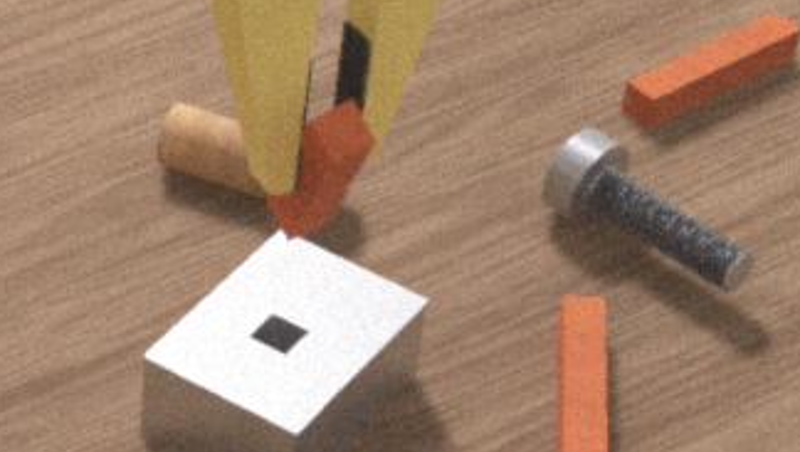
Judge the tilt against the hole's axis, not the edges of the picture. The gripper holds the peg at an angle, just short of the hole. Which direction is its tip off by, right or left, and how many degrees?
Left, 7.3 degrees
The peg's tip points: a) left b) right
a
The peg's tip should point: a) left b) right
b
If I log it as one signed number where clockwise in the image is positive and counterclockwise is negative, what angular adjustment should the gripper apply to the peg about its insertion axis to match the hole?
-23.9°
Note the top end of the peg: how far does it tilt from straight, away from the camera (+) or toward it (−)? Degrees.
-33.6°
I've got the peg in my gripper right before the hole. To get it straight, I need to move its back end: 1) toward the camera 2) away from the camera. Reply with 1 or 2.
2
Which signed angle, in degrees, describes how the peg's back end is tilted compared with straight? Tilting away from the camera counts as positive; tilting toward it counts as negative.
-33.6°
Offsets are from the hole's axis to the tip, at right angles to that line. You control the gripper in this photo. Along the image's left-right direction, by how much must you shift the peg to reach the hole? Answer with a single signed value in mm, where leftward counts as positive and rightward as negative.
+1 mm
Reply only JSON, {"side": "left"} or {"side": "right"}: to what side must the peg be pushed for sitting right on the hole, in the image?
{"side": "left"}
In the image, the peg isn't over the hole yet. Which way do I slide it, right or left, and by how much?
Left, 1 mm
